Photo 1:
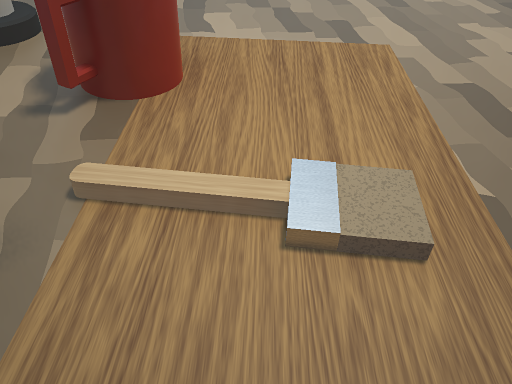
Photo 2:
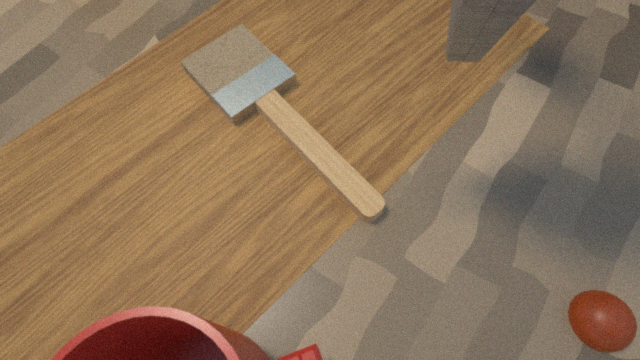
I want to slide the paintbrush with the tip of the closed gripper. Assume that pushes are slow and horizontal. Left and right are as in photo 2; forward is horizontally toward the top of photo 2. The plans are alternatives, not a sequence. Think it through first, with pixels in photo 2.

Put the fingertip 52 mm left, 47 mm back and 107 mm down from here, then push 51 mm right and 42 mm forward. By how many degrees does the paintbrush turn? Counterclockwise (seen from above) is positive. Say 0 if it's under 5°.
Center of mass: (265, 100)
Path: (342, 231) to (415, 171)
Looking along the push, its line passes 116 mm right of the center of mass.
Pushing on the right turns it counterclockwise.
Answer: 20

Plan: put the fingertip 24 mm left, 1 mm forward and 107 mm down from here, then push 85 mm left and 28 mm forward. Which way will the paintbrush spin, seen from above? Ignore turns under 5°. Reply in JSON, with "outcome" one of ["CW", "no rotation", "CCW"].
Center of mass: (265, 100)
Path: (381, 163) to (262, 130)
Looking along the push, its line passes 26 mm left of the center of mass.
Pushing on the left turns it clockwise.
Answer: {"outcome": "CW"}
